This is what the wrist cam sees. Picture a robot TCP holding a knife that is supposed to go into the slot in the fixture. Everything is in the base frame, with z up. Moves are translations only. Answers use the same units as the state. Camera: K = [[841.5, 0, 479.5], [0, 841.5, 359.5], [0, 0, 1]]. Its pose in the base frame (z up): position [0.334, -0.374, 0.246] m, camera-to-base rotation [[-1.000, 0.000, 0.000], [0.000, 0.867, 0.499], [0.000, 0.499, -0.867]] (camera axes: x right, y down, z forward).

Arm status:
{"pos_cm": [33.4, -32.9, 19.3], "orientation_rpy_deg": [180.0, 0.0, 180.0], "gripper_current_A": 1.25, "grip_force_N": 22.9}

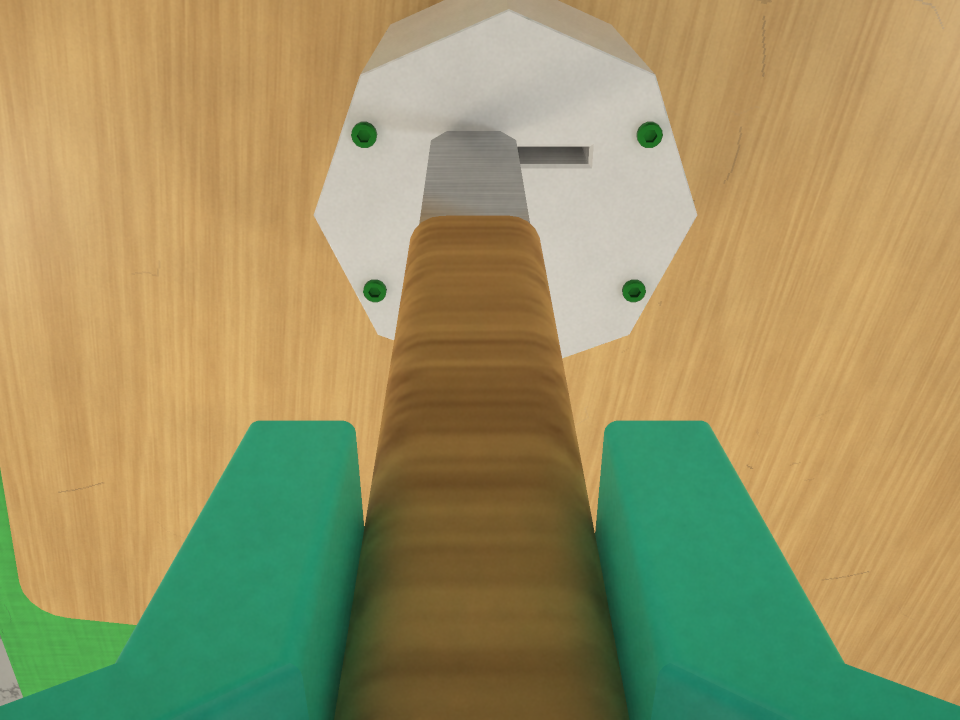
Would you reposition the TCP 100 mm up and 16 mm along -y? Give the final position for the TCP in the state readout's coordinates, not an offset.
[33.4, -34.5, 29.3]
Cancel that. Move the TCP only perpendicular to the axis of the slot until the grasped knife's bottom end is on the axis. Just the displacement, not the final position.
[-1.5, 0.5, 0.0]
